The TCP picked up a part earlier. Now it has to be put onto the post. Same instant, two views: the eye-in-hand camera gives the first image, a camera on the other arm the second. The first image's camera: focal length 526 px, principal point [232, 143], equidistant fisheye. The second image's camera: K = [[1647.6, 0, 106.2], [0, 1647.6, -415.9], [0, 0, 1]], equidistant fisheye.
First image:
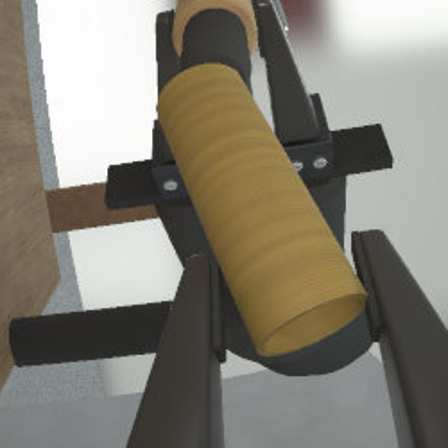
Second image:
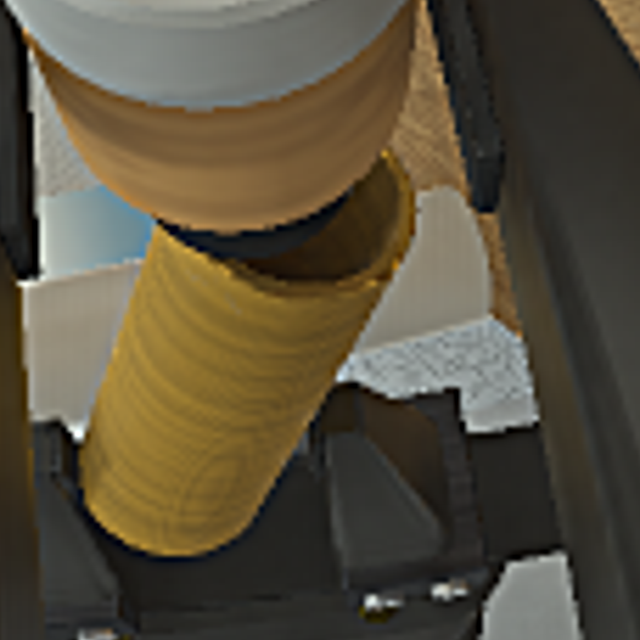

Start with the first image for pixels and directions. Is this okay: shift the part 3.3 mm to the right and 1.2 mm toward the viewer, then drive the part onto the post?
No. Tilt the part's rear end 19° to the left and 13° toward the viewer, pivoting on its leading end. Then make that move, and slide it straight on.

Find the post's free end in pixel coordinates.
[216, 81]

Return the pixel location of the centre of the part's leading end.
[200, 99]

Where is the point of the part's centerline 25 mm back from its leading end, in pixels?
[246, 192]

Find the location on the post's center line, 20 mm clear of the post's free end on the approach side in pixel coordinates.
[217, 135]

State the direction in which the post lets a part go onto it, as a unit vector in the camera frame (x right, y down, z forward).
[-0.04, -0.59, 0.81]

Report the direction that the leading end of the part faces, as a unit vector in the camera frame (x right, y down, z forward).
[-0.37, -0.71, 0.60]

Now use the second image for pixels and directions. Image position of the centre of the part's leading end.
[297, 193]

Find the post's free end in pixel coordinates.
[247, 172]

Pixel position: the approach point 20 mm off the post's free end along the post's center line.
[257, 240]

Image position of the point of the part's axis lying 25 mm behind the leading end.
[228, 347]

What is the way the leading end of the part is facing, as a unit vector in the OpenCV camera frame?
[0.15, -0.81, -0.57]

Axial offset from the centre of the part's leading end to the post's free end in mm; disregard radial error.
5.4 mm

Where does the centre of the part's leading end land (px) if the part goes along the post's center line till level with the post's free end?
[296, 172]

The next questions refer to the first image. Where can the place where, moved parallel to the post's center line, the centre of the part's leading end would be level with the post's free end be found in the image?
[200, 86]

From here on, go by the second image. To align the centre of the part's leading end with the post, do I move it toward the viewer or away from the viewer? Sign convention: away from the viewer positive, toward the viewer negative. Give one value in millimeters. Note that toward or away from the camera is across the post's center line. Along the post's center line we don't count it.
+0.4
